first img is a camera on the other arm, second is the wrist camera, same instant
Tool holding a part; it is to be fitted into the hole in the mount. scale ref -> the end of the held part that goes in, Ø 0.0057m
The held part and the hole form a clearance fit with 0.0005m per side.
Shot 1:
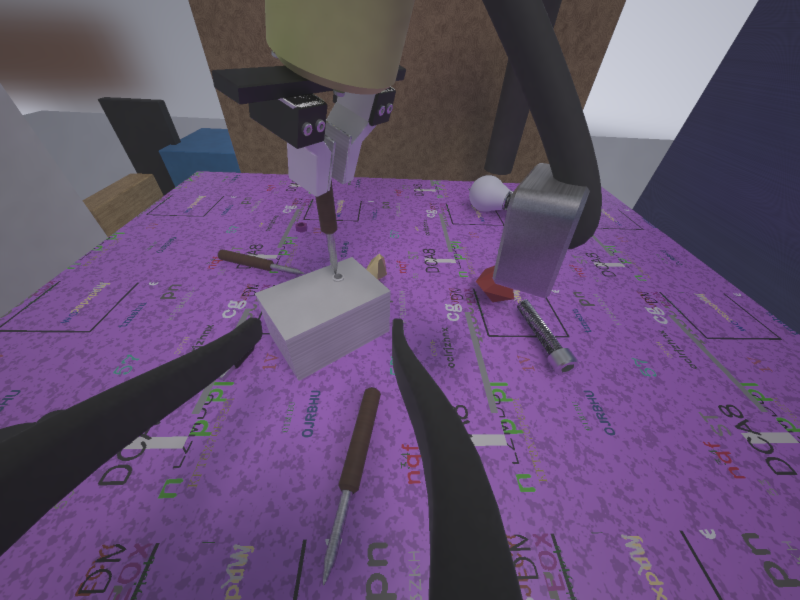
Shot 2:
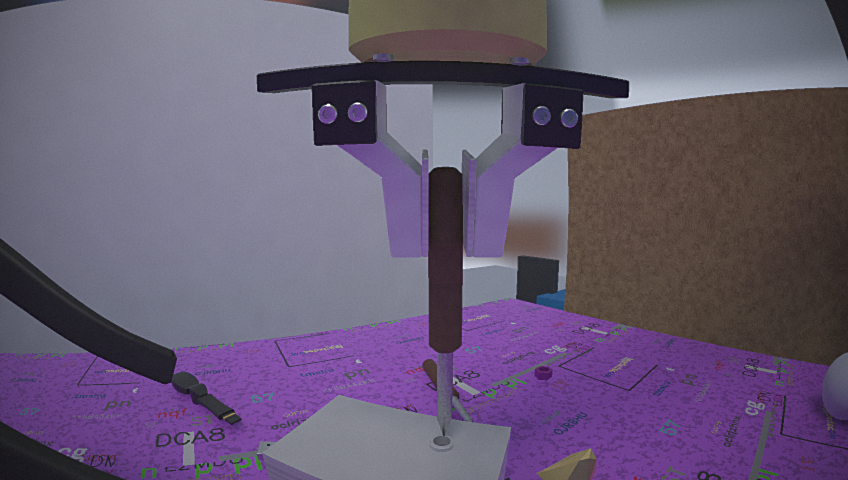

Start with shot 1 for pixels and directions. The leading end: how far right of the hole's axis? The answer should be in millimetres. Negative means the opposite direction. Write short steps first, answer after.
Leading end at [335, 273], hole at [338, 276]
Gap along the axis ≈ 0.2 mm
Pushed straight in, it lands at [335, 274]
Its miss has a component of 2.2 px left
Scale that way ≈ 1.31 px/mm
Offset = 2.2 / 1.31 = 1.7 mm
Final answer: -1.7
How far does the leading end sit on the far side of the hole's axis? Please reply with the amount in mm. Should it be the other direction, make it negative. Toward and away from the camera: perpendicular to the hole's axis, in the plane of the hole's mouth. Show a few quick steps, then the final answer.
Shot 1: leading end at [335, 273], hole at [338, 276]
Shot 2: leading end at [444, 435], hole at [441, 440]
Let g be the gap along the axis, d the offset away from shot 1's camera, and s the offset to the right in shot 1
s ≈ -1.7 mm
In shot 1 it looks 2.0 mm out along the axis: 0.79 g + 0.61 d = 2.0
In shot 2 it looks 0.8 mm across the axis (right is positive): 0.67 d + 0.74 s = 0.8
Solving: g = 0.2 mm, d = 3.1 mm
Final answer: 3.1
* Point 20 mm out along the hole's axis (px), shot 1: [335, 254]
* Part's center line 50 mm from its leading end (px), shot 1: [327, 214]
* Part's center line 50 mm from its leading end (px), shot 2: [445, 313]
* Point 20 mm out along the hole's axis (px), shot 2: [442, 397]
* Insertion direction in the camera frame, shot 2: [0.00, 1.00, 0.08]
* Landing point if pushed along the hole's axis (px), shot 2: [444, 435]
